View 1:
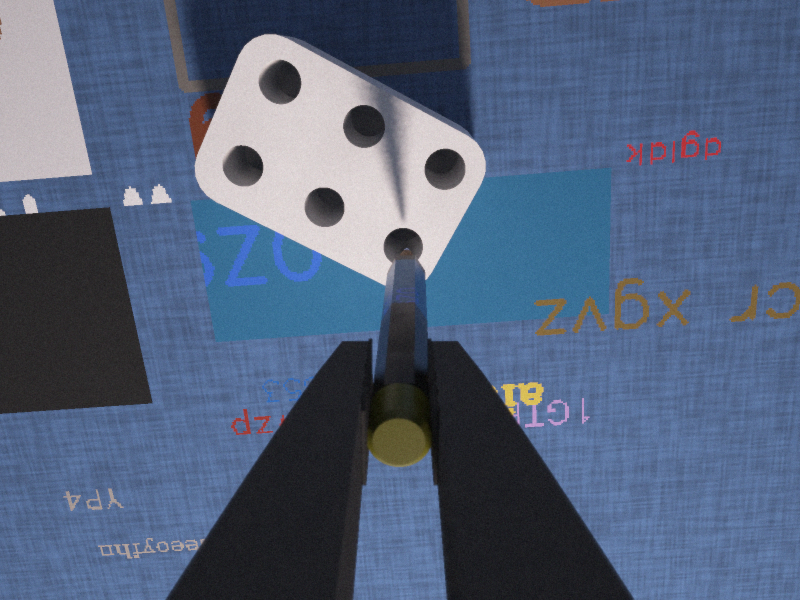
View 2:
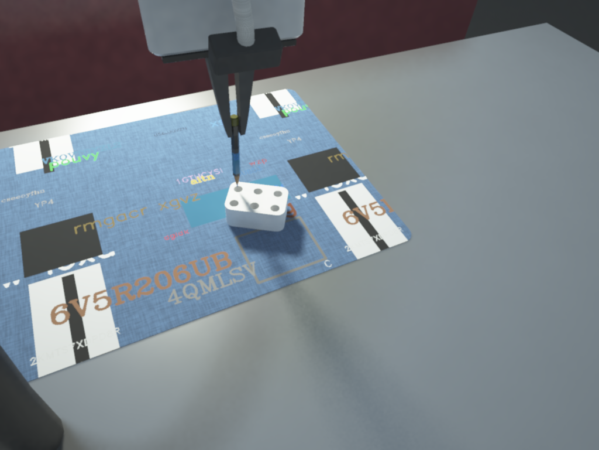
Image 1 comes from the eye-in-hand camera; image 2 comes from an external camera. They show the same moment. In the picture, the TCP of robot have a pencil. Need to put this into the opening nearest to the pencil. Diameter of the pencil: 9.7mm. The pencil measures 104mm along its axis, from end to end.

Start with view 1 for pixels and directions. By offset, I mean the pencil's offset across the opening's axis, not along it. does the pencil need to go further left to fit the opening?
yes
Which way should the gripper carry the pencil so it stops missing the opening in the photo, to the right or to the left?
It should carry it to the left.
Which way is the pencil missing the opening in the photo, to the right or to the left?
It's missing it to the right.
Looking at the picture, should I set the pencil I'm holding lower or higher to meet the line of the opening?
lower
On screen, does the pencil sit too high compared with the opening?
Yes
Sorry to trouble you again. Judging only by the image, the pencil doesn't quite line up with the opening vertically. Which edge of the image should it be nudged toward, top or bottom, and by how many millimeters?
Bottom, 1 mm
